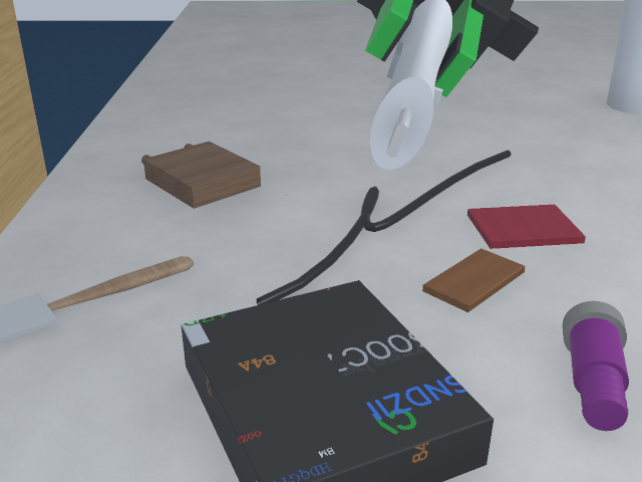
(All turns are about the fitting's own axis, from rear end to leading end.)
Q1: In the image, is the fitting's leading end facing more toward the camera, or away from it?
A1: Toward
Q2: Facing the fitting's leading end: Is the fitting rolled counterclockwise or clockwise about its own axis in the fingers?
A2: Counterclockwise
